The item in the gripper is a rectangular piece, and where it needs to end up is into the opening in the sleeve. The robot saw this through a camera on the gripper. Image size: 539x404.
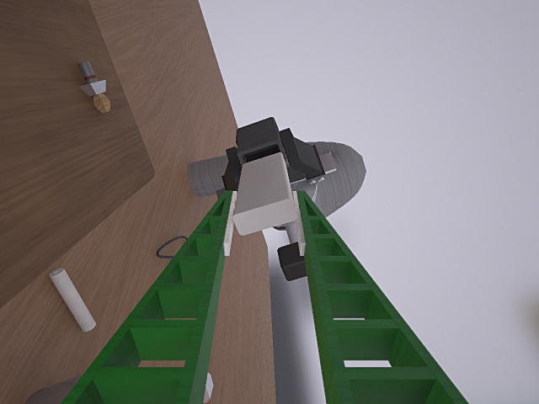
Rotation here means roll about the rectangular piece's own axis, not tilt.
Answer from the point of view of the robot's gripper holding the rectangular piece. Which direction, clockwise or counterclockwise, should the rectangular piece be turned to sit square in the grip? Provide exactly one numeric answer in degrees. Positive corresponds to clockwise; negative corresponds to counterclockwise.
18
